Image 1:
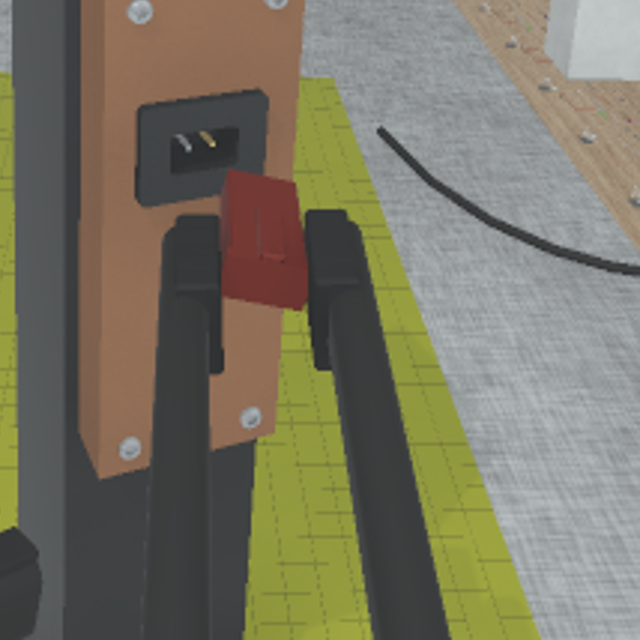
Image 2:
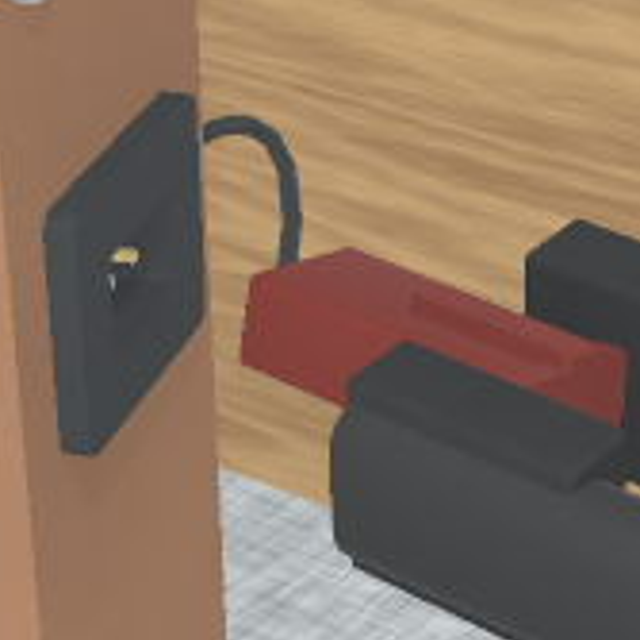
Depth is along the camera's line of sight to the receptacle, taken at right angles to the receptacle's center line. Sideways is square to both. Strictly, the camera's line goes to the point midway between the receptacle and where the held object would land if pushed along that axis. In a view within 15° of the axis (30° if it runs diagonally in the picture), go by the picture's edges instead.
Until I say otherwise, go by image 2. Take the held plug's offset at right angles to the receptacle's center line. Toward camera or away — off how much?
7.1 mm away from the camera.

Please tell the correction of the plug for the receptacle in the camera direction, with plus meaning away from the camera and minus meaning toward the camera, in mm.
-7.1 mm

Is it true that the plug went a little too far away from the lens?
Yes

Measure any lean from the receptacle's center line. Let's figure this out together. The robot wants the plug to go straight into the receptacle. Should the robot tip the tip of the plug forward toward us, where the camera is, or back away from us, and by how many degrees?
Forward toward us, 18 degrees.

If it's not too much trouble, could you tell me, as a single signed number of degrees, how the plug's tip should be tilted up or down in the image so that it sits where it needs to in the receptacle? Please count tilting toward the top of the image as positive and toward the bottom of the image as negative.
-13°

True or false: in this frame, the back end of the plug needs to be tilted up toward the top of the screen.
True

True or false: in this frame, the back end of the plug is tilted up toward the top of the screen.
False

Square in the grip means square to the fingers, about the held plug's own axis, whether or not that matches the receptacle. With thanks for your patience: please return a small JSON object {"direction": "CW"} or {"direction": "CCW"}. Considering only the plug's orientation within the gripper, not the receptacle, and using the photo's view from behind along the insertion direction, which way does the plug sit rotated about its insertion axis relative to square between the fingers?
{"direction": "CW"}

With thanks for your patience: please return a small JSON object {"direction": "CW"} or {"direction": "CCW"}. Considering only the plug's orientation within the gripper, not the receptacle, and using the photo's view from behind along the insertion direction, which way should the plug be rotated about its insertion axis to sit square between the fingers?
{"direction": "CCW"}

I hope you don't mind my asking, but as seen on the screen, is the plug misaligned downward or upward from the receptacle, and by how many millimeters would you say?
Downward, 0.9 mm

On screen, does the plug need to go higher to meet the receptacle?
Yes

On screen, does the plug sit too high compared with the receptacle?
No

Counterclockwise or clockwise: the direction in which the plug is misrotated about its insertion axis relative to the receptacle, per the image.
clockwise

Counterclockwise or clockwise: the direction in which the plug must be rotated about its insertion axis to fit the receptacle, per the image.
counterclockwise
